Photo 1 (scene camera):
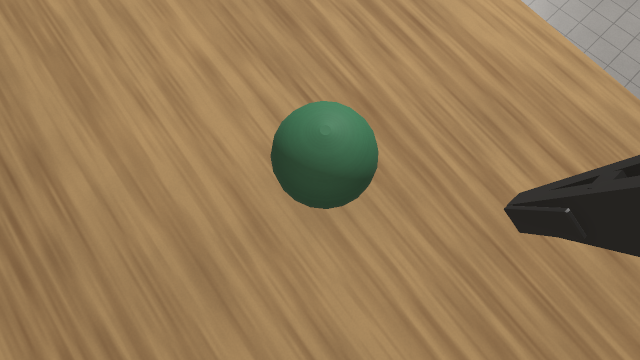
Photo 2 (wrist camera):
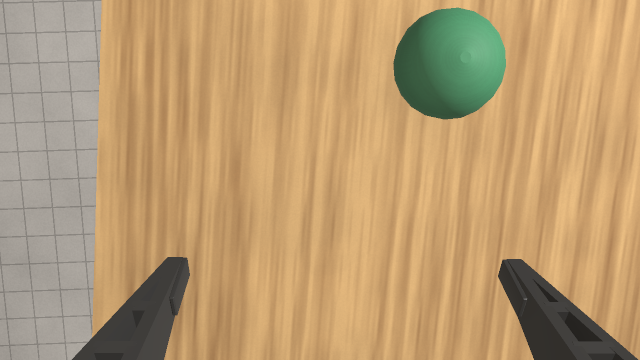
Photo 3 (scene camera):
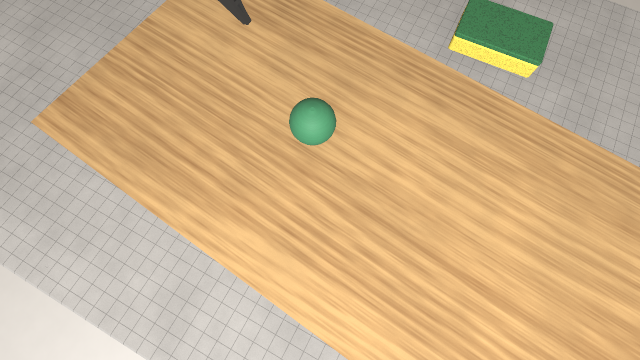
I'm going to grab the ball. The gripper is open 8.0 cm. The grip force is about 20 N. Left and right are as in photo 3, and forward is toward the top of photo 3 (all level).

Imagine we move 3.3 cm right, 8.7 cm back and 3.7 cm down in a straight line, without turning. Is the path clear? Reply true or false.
true
